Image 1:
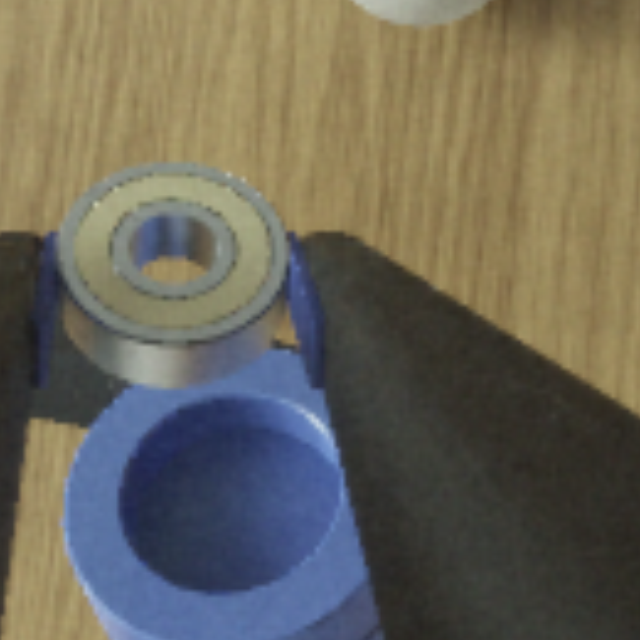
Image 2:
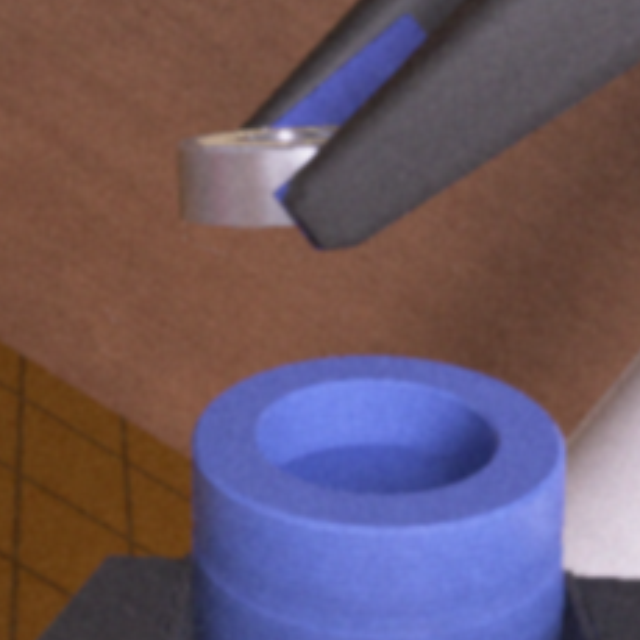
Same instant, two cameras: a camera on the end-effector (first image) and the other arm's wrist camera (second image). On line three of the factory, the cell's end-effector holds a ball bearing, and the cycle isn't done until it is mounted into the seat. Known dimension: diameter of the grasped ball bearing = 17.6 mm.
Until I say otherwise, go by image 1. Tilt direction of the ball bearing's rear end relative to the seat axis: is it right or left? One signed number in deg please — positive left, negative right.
-13
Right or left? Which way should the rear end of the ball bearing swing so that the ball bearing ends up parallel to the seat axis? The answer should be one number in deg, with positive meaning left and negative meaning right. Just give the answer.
13
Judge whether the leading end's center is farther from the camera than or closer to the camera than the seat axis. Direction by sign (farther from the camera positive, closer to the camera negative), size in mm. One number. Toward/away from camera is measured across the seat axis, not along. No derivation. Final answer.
6
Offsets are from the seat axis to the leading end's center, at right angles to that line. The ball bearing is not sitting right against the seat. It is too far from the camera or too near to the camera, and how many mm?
Too far from the camera, by 6 mm.
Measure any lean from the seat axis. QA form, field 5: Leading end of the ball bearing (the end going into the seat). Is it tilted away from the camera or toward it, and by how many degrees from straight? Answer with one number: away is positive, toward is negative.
4°
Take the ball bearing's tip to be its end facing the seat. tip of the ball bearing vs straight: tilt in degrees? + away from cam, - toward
+4°
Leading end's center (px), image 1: (172, 291)
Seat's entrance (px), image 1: (229, 488)
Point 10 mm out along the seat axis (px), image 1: (205, 423)
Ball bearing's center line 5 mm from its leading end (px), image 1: (173, 251)
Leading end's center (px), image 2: (296, 209)
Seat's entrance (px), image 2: (376, 433)
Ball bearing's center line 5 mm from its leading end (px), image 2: (293, 142)
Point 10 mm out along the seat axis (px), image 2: (377, 308)
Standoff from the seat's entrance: 19 mm
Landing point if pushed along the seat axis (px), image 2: (297, 447)
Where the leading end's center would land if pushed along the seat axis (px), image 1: (218, 421)
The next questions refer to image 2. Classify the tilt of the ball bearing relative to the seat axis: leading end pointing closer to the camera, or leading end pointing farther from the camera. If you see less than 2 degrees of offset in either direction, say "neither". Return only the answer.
Closer
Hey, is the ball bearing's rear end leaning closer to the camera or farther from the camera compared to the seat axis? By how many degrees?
Farther, 13 degrees
